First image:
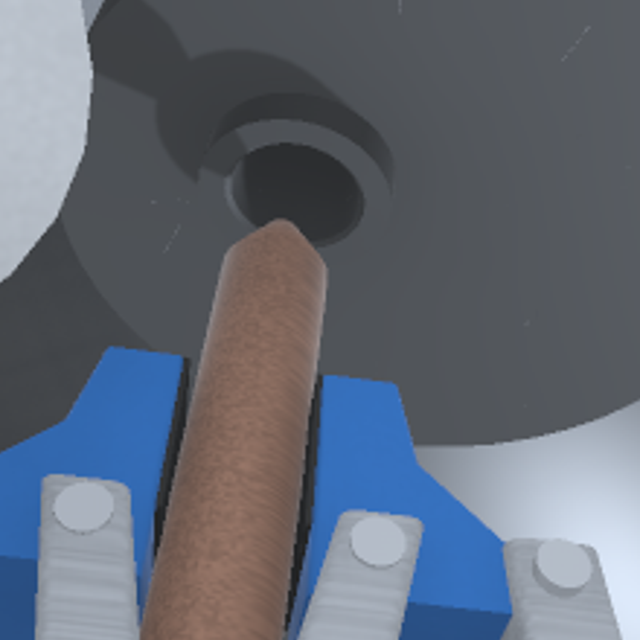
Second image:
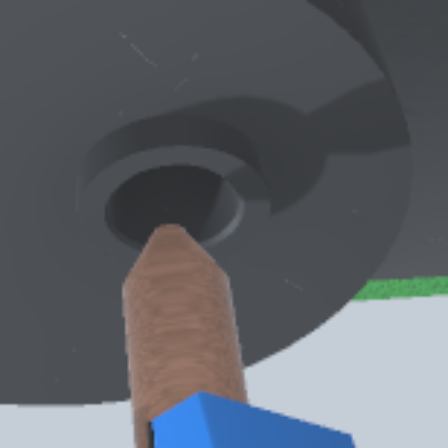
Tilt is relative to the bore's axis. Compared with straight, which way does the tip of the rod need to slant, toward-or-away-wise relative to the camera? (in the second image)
Away from the camera

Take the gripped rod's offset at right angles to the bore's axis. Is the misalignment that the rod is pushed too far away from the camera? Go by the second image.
No

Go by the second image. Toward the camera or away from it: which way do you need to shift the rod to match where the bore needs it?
Away

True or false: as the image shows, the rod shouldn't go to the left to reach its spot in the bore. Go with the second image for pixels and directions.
True
